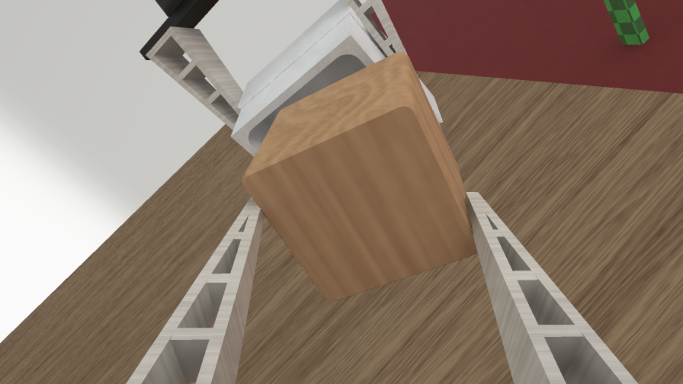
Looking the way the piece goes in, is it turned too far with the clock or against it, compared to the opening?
With it

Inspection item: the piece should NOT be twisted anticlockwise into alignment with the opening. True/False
False

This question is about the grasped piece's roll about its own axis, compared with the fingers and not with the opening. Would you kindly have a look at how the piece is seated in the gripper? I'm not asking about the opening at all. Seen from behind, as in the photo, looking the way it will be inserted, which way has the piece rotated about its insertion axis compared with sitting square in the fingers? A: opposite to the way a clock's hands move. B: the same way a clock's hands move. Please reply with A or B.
A

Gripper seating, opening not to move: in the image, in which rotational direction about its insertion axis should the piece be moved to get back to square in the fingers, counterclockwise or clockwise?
Clockwise

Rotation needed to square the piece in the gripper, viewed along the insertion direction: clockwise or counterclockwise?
Clockwise

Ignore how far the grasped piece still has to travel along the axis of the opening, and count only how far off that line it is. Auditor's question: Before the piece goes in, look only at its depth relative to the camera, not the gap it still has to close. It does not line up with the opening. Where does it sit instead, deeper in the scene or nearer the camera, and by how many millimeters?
Nearer the camera, 10 mm

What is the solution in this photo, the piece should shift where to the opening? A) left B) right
A

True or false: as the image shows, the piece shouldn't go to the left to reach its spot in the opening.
False

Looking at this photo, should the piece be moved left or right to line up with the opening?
It should be moved left.

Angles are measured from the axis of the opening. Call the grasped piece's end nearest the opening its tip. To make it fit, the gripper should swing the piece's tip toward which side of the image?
Left

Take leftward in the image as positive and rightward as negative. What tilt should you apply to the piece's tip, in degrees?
5°

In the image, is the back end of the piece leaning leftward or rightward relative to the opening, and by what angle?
Leftward, 5°

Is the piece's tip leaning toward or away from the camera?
It's leaning away from the camera.
